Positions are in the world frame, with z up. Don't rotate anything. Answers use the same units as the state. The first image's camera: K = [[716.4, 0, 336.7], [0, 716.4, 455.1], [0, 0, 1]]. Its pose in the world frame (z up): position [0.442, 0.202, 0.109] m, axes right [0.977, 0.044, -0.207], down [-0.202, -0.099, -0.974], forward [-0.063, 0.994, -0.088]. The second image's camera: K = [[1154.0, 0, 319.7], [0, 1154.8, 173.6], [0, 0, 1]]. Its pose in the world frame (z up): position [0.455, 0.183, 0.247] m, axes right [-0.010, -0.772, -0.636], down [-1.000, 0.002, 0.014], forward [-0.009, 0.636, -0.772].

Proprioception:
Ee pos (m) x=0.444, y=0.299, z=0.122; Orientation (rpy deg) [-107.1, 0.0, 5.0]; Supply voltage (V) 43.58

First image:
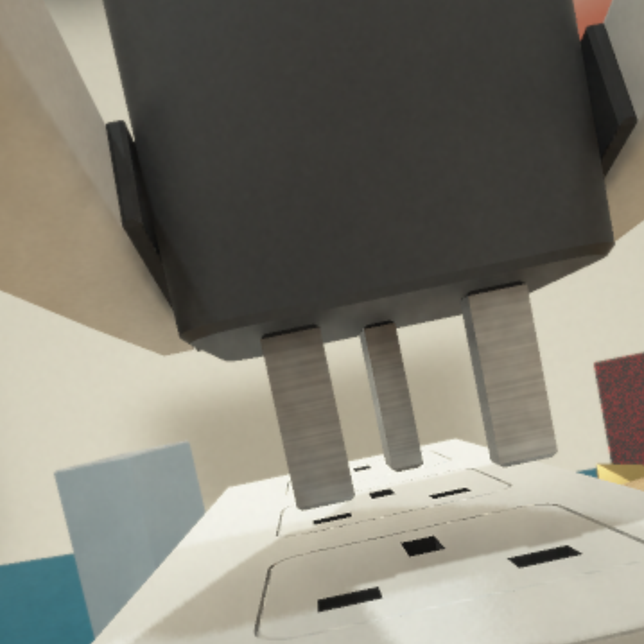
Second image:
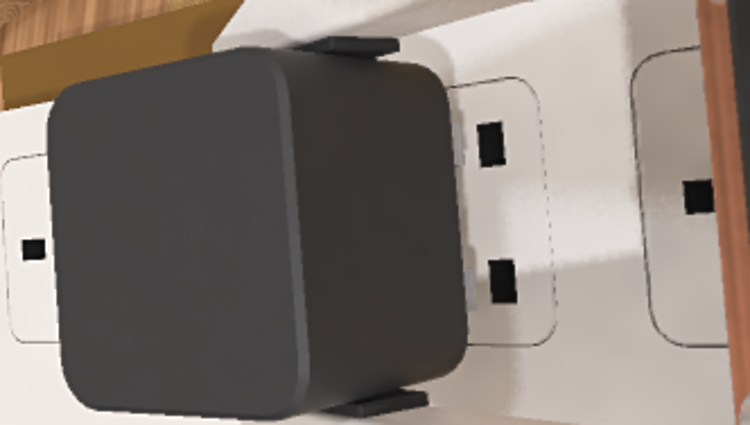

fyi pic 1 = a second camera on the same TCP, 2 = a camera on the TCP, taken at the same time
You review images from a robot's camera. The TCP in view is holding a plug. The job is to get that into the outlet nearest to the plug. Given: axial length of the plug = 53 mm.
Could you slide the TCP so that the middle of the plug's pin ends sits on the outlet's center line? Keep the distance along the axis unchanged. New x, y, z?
x=0.444, y=0.299, z=0.122
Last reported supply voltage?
43.58 V
